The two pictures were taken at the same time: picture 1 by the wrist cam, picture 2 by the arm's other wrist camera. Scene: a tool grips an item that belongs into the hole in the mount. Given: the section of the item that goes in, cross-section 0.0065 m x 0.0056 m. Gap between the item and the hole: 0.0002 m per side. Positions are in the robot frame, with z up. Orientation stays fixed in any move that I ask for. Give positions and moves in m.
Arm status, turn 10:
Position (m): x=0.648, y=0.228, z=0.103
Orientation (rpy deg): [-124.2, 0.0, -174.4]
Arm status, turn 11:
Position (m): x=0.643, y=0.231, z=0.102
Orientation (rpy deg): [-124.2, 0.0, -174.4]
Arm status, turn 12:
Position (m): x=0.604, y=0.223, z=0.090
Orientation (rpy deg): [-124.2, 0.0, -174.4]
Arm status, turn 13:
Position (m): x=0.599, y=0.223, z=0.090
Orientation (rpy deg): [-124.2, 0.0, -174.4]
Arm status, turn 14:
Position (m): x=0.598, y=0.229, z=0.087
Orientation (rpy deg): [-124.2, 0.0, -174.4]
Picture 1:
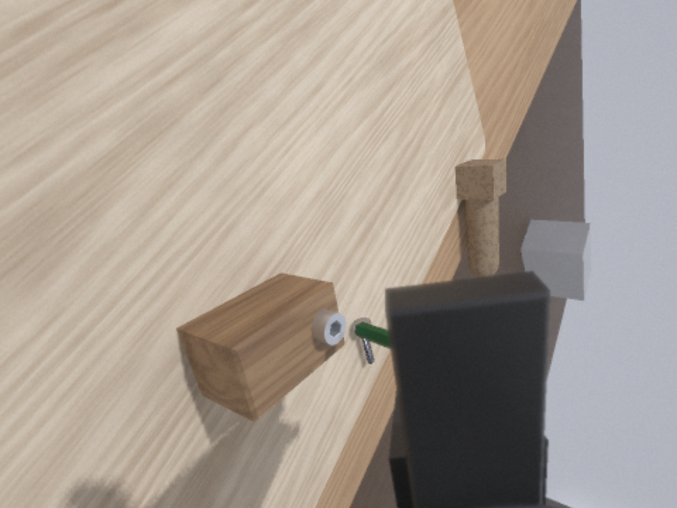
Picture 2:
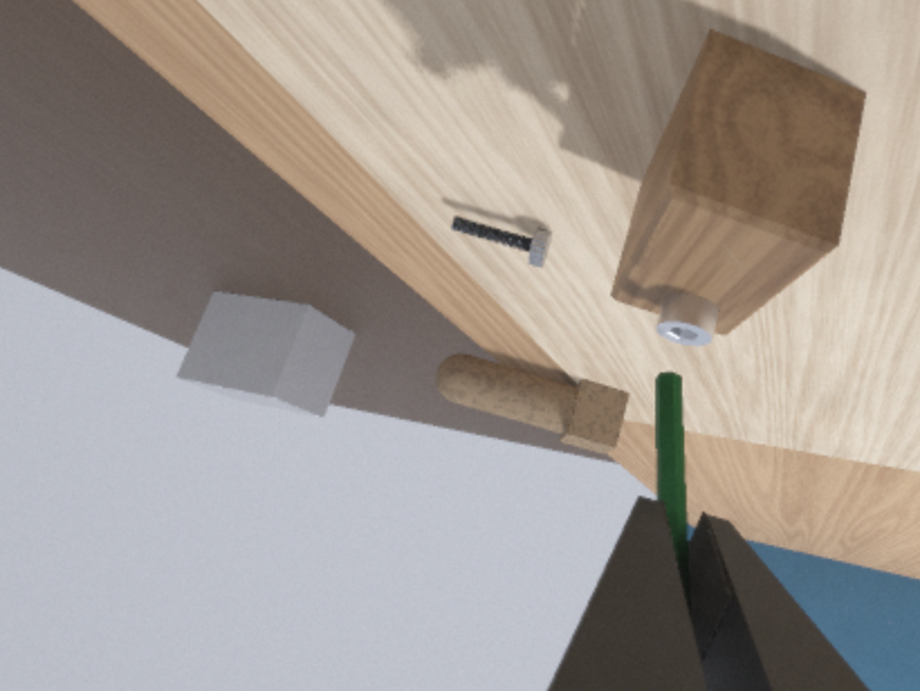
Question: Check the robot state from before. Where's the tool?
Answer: x=0.598, y=0.229, z=0.087
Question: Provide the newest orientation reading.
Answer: [-124.2, 0.0, -174.4]
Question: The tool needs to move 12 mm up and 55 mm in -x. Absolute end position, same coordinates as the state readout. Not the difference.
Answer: x=0.543, y=0.229, z=0.099
